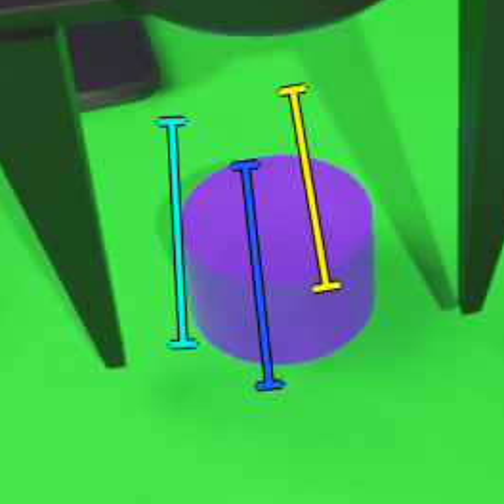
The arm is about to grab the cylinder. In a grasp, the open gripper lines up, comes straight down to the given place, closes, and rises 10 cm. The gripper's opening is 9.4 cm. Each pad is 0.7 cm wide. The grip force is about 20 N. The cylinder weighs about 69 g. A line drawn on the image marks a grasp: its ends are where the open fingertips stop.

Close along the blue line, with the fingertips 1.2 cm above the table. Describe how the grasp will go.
It's held firmly, and lifts cleanly.
